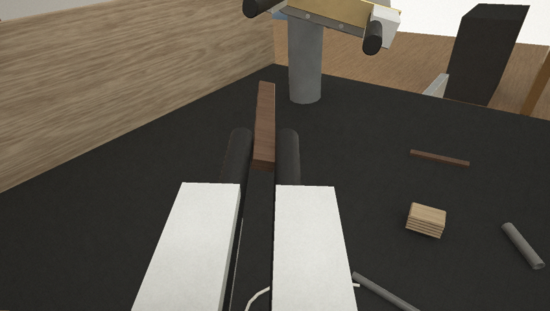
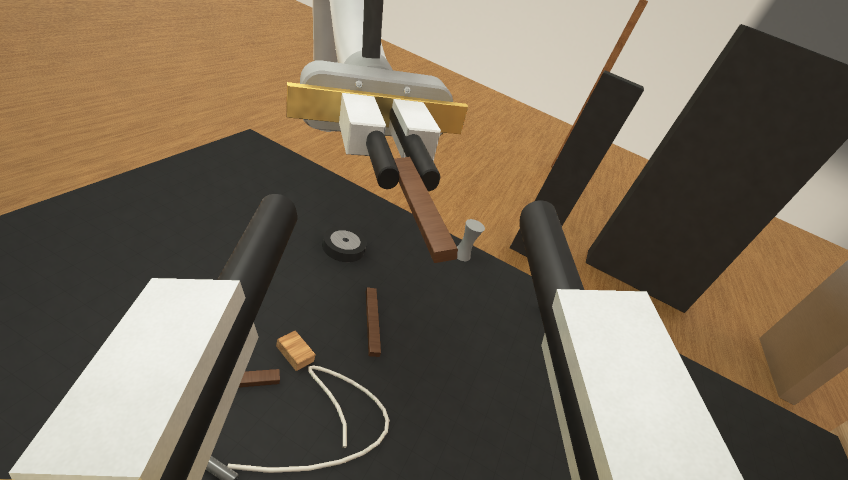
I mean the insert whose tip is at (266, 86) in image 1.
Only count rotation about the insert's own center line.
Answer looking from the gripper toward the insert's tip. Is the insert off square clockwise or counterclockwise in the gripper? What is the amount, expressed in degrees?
clockwise, 12 degrees
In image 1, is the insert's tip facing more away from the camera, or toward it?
away
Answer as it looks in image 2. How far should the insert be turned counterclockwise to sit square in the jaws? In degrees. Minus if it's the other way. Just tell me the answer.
-12
